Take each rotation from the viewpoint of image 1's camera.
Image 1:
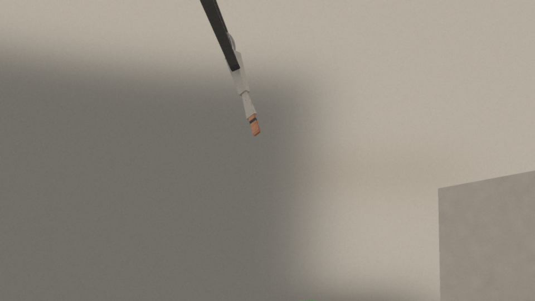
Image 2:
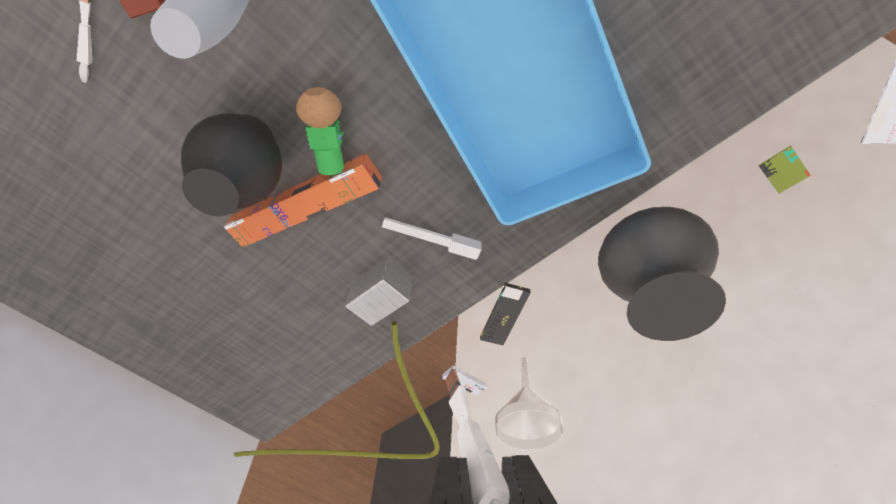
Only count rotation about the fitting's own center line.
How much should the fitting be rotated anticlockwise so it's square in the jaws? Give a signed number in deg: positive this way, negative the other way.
-30
